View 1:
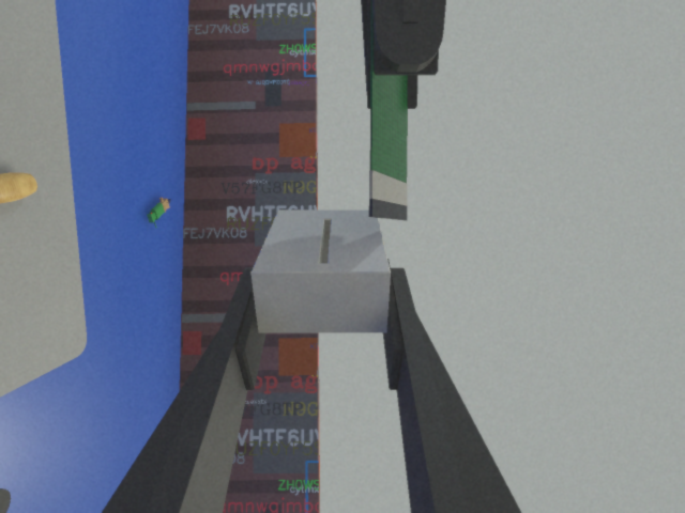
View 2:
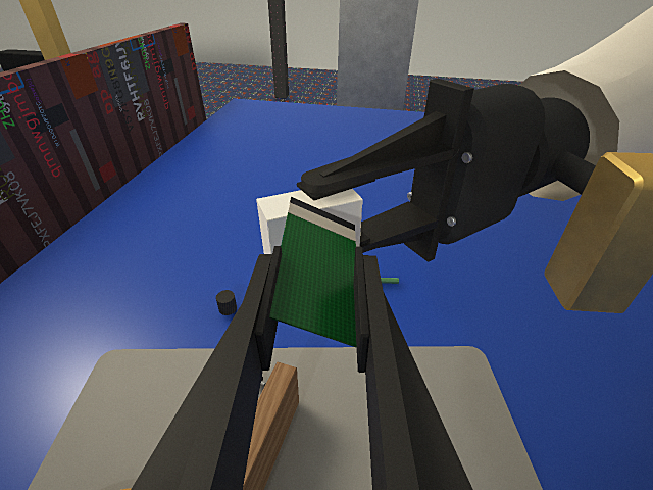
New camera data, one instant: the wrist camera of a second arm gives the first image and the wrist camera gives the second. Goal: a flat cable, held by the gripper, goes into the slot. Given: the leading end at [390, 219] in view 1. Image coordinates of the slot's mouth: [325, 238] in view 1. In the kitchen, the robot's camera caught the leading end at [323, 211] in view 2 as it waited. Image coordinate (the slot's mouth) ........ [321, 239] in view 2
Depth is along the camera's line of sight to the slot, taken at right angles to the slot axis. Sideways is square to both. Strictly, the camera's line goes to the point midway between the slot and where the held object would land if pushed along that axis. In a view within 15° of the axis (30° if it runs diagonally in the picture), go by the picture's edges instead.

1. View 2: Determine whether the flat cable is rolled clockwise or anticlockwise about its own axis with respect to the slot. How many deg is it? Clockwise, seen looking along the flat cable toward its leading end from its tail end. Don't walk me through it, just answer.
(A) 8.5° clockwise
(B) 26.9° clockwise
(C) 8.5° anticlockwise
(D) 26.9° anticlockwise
B
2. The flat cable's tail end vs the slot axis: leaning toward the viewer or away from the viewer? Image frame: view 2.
Toward
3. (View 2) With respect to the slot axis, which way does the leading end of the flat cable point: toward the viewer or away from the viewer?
Away
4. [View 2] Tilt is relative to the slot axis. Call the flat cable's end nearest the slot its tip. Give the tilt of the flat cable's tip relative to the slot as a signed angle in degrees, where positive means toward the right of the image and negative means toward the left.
+20.7°
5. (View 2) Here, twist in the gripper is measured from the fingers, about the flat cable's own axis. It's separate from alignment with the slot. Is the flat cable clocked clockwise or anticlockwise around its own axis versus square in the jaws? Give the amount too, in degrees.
26.9° clockwise
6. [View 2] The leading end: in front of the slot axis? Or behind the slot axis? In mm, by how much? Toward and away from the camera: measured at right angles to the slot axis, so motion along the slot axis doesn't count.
15 mm in front
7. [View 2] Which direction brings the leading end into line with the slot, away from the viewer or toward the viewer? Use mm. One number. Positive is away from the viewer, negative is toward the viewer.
+15
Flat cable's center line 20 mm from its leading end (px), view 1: [391, 136]
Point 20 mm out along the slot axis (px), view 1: [324, 157]
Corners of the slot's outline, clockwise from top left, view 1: [324, 219], [330, 219], [327, 262], [319, 262]
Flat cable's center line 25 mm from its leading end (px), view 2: [320, 256]
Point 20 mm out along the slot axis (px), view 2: [342, 271]
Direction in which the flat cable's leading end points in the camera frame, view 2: [0.03, -0.61, 0.79]
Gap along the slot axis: 5 mm
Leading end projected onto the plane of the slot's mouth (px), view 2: [318, 205]
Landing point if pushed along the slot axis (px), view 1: [389, 236]
